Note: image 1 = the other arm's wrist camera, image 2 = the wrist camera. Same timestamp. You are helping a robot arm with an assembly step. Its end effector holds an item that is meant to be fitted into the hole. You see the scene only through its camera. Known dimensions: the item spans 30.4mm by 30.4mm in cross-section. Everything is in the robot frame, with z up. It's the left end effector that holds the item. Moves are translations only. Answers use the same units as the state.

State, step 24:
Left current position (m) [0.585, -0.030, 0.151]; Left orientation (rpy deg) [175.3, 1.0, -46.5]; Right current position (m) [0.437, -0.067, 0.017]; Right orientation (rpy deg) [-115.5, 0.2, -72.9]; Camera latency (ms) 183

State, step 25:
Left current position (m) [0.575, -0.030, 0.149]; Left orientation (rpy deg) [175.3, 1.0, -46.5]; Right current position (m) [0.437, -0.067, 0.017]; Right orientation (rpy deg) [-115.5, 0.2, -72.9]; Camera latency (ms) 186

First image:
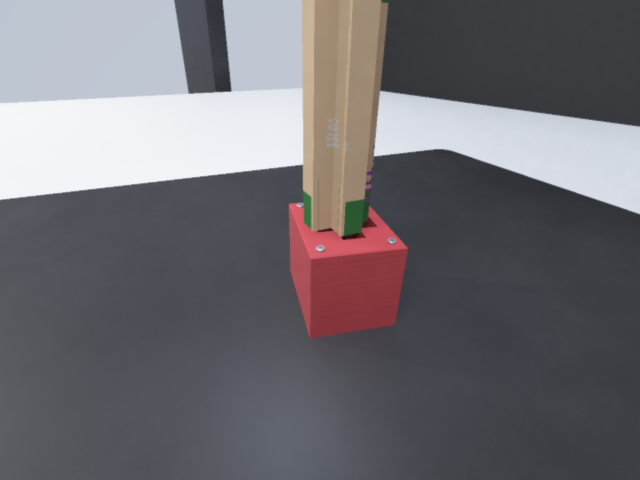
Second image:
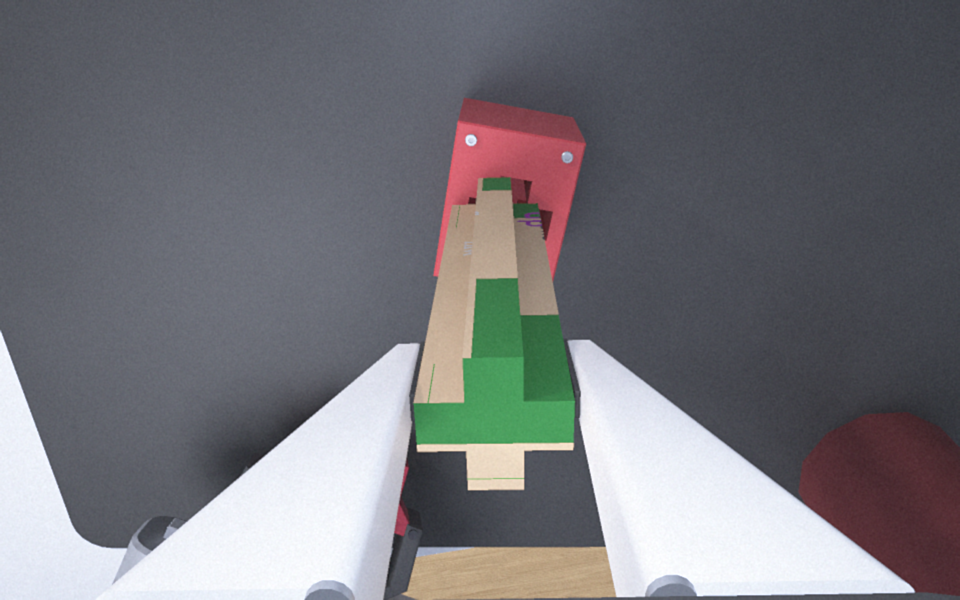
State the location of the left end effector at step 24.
[0.585, -0.030, 0.151]
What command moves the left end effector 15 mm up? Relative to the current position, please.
[0.000, 0.000, 0.015]
